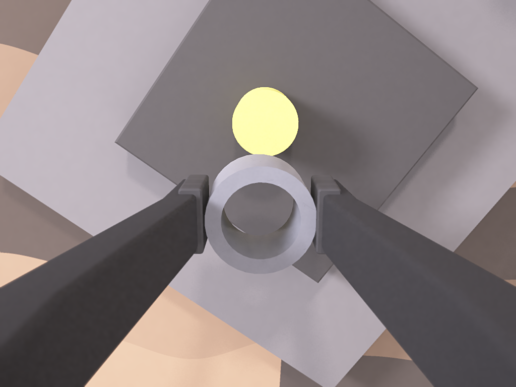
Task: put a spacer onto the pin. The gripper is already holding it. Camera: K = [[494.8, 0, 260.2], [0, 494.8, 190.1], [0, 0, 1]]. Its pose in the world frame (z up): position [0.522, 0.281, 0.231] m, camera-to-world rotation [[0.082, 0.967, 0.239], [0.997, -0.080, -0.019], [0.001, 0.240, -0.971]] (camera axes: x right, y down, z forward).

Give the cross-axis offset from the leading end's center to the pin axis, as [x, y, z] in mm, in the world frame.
[-24.1, 4.2, 0.0]
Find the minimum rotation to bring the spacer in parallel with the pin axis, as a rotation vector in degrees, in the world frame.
[2, 0, 0]
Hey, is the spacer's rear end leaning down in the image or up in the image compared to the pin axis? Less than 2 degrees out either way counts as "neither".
neither
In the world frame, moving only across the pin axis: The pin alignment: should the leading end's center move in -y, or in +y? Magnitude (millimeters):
4.2 mm +y
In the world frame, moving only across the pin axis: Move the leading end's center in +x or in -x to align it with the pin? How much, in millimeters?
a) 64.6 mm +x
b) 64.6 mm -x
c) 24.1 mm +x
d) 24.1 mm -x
d
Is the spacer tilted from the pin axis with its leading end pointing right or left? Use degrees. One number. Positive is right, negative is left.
-2
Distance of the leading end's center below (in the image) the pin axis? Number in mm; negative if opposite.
+24.4
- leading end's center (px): (258, 202)
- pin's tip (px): (265, 123)
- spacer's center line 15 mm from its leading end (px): (260, 215)
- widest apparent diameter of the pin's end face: 66 px
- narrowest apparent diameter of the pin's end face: 66 px
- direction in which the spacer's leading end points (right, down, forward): [-0.04, -0.23, 0.97]
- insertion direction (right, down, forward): [0.00, -0.24, 0.97]
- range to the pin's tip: 16.4 cm
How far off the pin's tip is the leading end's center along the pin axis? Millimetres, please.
Can't tell exactly when looking along the axis: about 0 to 13 mm. A look from the side would help.
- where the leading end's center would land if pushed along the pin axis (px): (258, 195)
